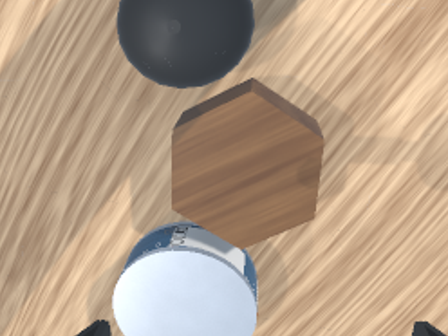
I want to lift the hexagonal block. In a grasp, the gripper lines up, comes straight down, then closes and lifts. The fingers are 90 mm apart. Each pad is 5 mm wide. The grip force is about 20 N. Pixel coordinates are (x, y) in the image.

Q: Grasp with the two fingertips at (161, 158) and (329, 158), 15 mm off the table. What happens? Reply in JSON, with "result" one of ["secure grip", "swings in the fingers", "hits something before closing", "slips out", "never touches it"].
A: {"result": "secure grip"}
